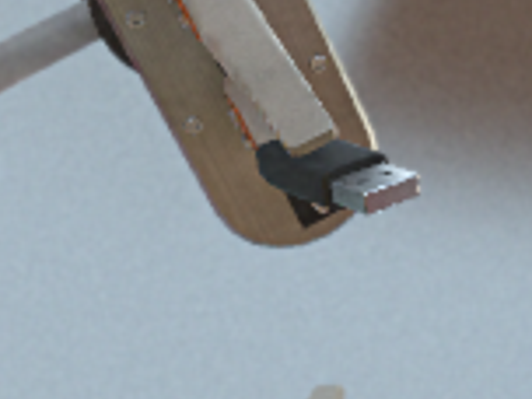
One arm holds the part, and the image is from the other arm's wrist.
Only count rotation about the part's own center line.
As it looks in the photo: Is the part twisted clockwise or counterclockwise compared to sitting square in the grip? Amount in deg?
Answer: Clockwise, 17°

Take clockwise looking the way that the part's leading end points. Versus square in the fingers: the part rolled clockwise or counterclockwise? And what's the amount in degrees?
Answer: Counterclockwise, 17°

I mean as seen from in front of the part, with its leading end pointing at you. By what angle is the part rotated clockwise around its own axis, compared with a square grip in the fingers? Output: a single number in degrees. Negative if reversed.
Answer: +17
